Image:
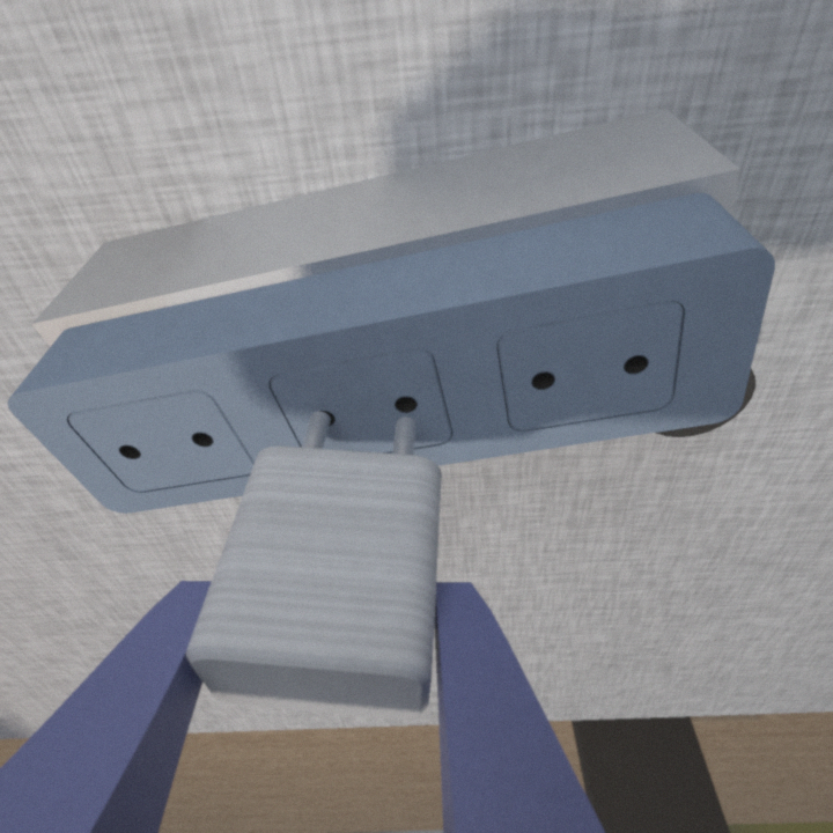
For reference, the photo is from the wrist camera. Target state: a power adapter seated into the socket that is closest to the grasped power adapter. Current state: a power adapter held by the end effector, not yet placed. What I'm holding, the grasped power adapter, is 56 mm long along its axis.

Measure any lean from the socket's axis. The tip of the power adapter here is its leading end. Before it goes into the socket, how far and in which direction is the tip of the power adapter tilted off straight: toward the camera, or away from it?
3° toward the camera

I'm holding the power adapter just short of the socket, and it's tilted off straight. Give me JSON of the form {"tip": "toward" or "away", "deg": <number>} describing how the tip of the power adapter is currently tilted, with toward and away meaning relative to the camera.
{"tip": "toward", "deg": 3}

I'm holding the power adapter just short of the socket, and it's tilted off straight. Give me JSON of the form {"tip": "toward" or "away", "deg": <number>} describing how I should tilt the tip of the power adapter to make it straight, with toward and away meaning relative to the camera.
{"tip": "away", "deg": 3}

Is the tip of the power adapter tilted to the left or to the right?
The tip is tilted to the right.

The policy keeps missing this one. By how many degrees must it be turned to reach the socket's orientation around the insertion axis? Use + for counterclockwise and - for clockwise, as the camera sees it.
14°

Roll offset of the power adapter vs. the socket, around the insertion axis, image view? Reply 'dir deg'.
cw 14

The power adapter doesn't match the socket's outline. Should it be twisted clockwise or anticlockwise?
anticlockwise
